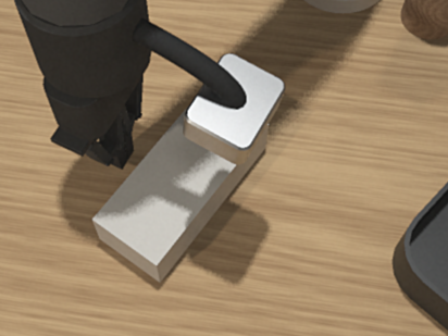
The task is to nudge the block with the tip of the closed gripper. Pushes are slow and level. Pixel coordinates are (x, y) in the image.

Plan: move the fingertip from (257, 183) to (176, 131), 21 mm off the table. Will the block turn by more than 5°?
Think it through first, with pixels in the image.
In the image, it goes mostly left.
The center of mass is at (183, 181).
The push's line passes above the center of mass.
Pushing left, above the center of mass, turns it counterclockwise.
Answer: Yes.
